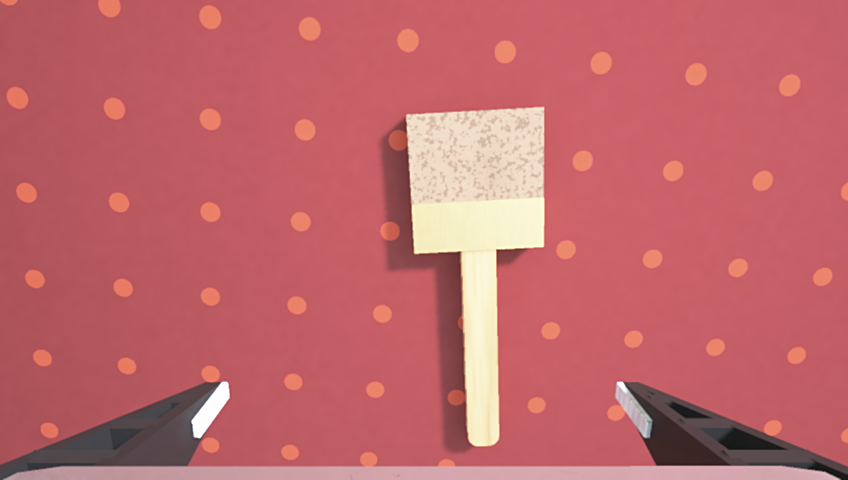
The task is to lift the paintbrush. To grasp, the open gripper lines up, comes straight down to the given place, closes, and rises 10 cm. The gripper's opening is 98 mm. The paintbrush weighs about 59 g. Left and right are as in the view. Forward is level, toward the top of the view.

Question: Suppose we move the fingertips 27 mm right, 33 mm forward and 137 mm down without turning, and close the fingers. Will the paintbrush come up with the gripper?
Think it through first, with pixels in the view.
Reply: Open fingertips: [380, 189] and [565, 190]
Their height above the table: 6 mm
Way in: clear.
The fingers overlap it by 6 mm from their tips.
Width at the pads: 68 mm
Once gripped, the pads press on it head-on.
Weight: about 59 g
Center of mass: [477, 242], 29 mm horizontally from the middle of where it's gripped
The pads can hold that.
Answer: Yes

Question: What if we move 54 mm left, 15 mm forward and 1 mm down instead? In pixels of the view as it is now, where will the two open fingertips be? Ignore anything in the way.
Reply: [4, 334] and [402, 334]

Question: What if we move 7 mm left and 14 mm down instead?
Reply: [224, 362] and [570, 362]

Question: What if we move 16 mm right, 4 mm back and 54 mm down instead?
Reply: [334, 318] and [598, 318]

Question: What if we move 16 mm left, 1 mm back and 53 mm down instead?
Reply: [245, 312] and [513, 312]

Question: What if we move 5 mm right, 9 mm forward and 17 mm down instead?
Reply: [269, 328] and [612, 328]

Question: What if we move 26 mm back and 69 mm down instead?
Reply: [303, 352] and [541, 352]

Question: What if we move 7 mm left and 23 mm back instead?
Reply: [211, 466] and [580, 466]

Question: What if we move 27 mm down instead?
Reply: [264, 341] and [580, 341]
